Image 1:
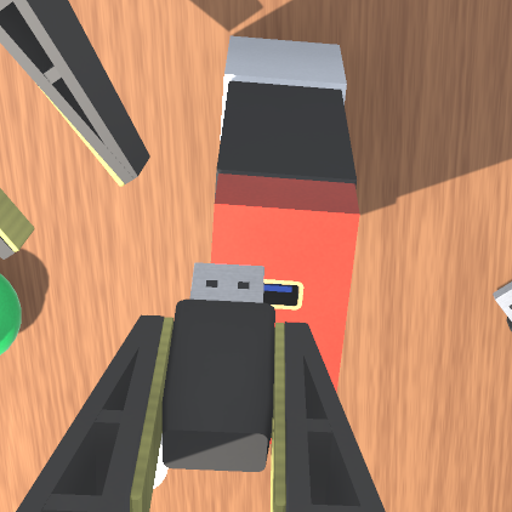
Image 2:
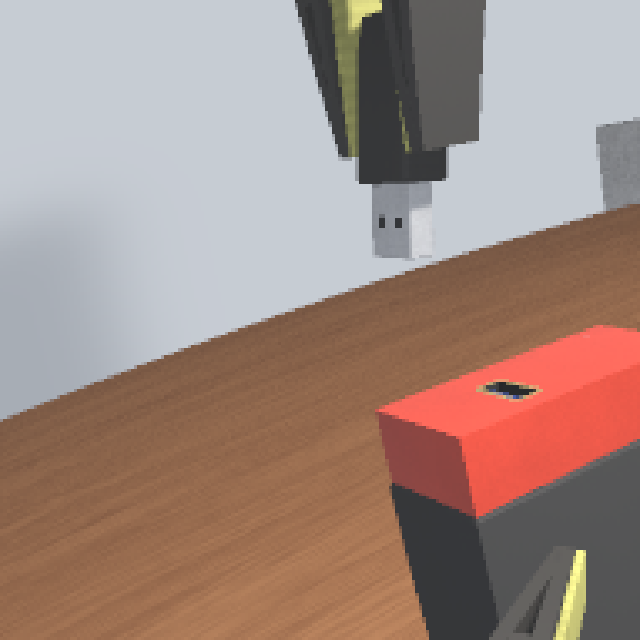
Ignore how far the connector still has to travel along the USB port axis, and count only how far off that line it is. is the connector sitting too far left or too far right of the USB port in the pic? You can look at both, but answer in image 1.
too far left

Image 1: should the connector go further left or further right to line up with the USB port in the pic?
further right

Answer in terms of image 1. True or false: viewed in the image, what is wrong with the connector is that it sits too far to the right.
False

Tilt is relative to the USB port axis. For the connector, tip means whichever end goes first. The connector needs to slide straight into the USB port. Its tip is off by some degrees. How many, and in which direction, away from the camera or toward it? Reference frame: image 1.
9.0 degrees, toward the camera.

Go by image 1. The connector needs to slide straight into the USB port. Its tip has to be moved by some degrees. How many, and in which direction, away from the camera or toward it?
9.0 degrees, away from the camera.

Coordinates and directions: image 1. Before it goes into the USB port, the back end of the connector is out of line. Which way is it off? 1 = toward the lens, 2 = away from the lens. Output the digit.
2

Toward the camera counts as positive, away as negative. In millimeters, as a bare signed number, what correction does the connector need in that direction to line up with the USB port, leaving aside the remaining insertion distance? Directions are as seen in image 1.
-22.3
